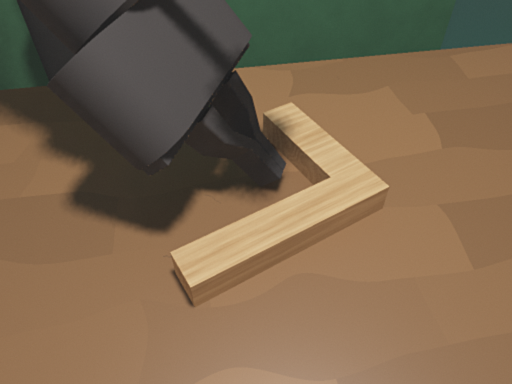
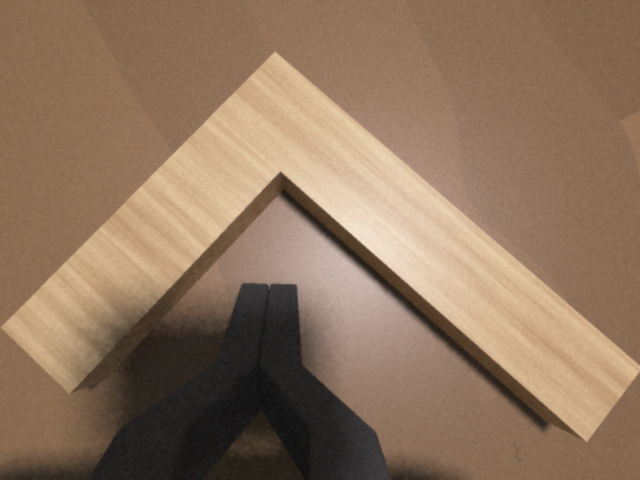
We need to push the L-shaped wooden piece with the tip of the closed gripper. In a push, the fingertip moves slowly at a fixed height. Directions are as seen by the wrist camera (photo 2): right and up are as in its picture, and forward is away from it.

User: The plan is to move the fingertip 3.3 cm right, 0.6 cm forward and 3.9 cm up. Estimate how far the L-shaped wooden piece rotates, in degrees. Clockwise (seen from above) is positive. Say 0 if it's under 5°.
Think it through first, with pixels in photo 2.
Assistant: The push goes from (270, 308) to (383, 172).
In photo 2, it goes mostly up.
The center of mass is at (319, 245).
The push's line passes through the center of mass.
Pushing up, through the center of mass, slides it with almost no turn.
Answer: 0

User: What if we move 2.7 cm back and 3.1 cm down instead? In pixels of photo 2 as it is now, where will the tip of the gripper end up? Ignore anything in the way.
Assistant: (256, 468)

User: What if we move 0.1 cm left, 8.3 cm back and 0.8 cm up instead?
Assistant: (152, 368)
